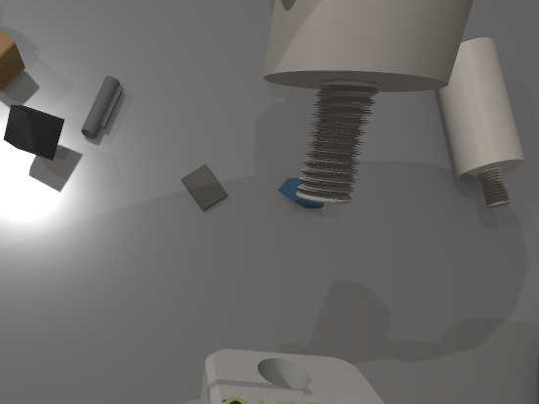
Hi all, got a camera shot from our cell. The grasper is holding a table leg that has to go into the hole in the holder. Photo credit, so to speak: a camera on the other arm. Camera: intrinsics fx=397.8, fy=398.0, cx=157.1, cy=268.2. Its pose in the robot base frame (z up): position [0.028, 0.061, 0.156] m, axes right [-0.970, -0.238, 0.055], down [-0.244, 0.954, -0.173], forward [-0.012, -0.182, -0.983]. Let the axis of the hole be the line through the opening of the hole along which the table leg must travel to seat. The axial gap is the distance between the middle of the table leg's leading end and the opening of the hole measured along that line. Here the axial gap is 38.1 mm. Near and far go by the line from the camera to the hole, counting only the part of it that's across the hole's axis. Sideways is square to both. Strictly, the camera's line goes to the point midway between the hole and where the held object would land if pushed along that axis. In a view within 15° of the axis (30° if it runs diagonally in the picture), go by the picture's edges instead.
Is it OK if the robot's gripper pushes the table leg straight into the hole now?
Yes. It's lined up and straight, so slide it straight in.
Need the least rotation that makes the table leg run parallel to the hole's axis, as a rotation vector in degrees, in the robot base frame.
[0, 0, 0]
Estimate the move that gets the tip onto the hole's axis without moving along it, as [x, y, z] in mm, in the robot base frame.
[0.0, 0.0, 0.0]
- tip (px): (322, 199)
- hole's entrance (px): (283, 372)
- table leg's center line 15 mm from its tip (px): (341, 112)
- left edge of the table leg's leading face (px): (295, 195)
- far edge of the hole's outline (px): (286, 360)
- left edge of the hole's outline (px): (258, 365)
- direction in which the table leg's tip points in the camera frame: [-0.08, 0.94, 0.35]
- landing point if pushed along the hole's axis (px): (283, 372)
